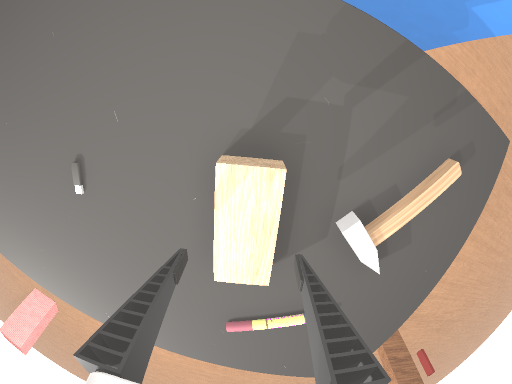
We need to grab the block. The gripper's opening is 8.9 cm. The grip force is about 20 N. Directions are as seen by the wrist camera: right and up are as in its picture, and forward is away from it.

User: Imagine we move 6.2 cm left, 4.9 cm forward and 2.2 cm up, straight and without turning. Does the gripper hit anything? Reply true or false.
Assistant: true
